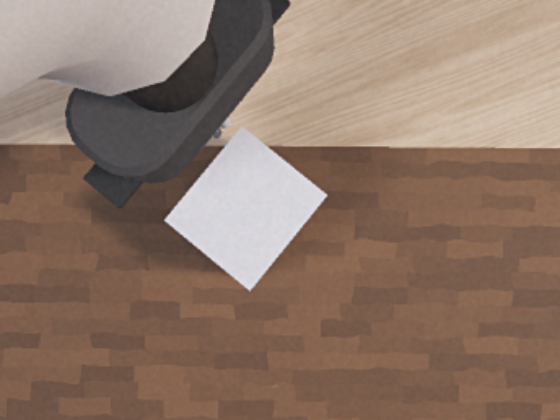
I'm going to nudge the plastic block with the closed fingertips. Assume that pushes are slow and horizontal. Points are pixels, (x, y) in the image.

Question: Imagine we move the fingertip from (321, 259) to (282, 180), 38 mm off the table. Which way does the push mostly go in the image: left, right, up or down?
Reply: up

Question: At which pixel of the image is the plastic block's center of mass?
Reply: (250, 209)

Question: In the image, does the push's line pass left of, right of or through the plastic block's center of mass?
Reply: Right of it

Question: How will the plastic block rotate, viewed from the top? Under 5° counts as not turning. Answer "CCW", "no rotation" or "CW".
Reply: CCW
